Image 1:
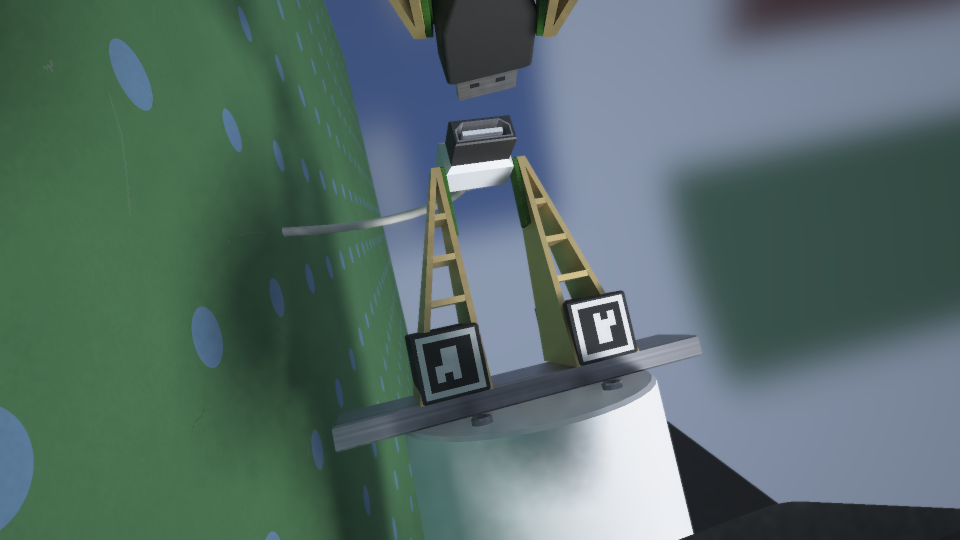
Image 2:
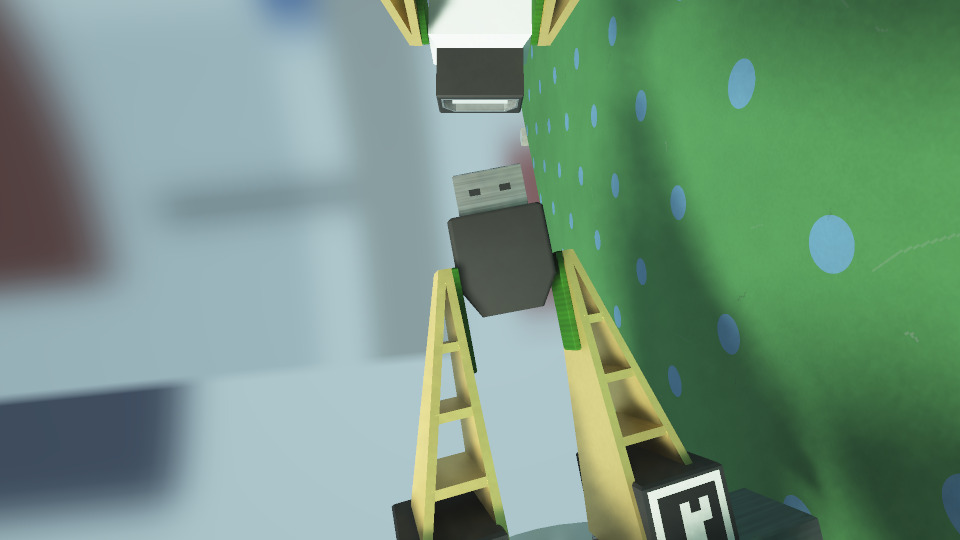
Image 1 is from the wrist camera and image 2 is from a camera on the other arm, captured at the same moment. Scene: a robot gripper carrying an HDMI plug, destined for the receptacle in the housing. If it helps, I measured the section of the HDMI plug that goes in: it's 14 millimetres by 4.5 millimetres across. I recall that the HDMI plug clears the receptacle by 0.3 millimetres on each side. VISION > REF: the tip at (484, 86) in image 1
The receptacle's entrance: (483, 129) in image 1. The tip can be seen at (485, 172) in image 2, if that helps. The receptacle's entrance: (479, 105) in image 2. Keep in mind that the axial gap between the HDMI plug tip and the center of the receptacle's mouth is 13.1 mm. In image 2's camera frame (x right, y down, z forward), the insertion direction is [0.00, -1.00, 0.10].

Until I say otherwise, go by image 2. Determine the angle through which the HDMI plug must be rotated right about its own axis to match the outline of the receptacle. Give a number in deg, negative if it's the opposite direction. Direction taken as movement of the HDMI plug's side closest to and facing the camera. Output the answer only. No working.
1
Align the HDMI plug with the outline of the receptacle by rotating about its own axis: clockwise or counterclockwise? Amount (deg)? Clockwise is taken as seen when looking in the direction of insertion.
clockwise, 1°
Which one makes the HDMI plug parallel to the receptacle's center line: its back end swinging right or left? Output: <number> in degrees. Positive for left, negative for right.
11
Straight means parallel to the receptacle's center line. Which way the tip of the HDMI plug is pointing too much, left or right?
It points too much to the left.
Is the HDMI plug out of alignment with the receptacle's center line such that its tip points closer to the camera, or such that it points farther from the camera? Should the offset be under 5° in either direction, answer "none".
none
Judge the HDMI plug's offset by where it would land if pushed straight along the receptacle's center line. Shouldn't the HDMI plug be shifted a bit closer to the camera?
Yes
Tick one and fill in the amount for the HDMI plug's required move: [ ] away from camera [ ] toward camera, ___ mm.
Toward camera, 3 mm
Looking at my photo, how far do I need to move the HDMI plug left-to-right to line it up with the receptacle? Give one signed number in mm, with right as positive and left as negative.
-1 mm
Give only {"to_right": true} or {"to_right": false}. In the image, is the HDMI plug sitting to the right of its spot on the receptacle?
{"to_right": true}
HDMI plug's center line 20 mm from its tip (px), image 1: (484, 19)
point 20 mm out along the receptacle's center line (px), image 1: (498, 74)
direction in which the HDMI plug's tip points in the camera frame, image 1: [0.02, 0.29, 0.96]
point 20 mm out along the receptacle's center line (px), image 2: (479, 202)
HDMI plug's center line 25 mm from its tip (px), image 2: (509, 291)
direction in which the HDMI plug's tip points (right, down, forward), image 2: [-0.18, -0.98, 0.09]
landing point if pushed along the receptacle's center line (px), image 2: (485, 111)
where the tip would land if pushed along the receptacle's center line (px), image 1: (476, 121)
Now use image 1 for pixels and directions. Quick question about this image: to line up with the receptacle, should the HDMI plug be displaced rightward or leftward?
It should be displaced rightward.
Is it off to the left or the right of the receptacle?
left
